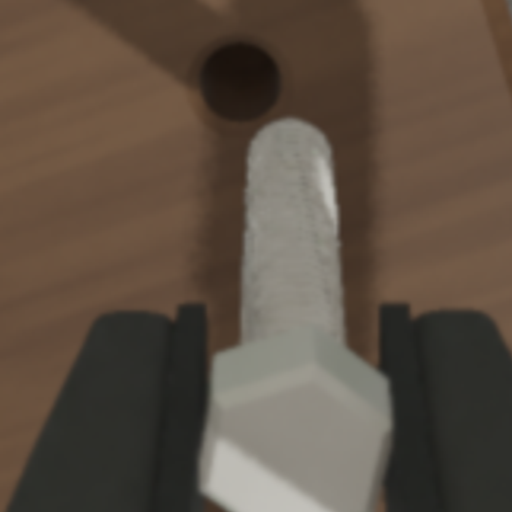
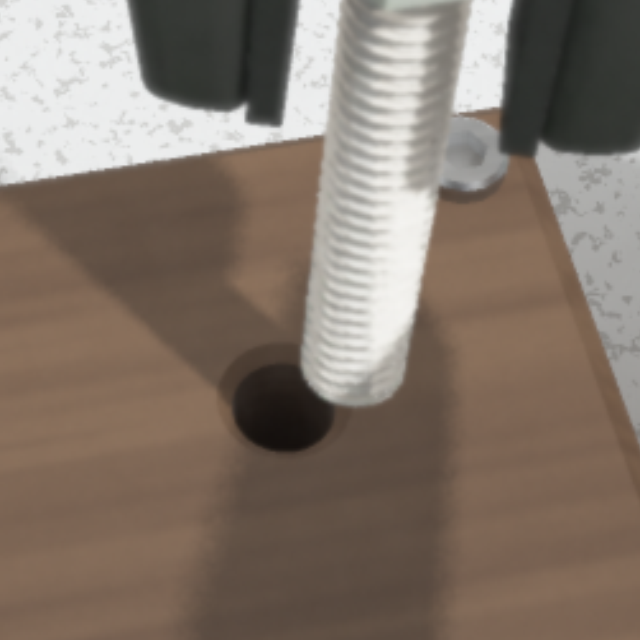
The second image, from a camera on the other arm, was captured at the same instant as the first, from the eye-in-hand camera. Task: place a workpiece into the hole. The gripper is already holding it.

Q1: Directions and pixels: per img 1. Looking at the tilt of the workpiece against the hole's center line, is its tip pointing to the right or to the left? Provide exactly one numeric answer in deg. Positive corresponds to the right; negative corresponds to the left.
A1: 0

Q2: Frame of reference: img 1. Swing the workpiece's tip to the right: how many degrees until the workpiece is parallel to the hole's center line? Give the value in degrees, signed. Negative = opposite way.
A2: 0

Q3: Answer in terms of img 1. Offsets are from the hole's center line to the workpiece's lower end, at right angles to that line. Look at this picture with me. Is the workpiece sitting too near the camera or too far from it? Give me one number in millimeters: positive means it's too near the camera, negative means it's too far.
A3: -2 mm

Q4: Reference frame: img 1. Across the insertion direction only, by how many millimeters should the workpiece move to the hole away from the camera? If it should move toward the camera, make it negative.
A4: -2 mm

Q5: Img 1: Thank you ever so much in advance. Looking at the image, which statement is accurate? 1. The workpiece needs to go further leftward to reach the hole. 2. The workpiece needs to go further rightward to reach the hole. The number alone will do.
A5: 1

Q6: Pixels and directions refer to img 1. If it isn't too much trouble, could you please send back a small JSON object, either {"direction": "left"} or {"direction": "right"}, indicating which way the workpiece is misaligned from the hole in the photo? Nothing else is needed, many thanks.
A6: {"direction": "right"}
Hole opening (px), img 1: (240, 86)
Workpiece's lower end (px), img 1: (289, 157)
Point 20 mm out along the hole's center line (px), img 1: (234, 190)
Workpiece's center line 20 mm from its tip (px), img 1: (291, 278)
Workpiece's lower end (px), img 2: (352, 364)
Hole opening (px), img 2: (284, 399)
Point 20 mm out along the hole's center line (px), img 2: (304, 205)
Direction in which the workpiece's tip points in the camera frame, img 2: [0.01, 0.57, 0.82]
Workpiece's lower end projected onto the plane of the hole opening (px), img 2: (341, 440)
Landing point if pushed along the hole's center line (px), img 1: (289, 115)

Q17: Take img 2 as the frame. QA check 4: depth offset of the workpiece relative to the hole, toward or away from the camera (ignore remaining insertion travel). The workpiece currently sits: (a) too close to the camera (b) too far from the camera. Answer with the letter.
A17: a

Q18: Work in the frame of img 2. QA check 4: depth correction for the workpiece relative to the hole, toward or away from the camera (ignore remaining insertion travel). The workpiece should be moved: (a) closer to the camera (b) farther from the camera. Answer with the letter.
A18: b
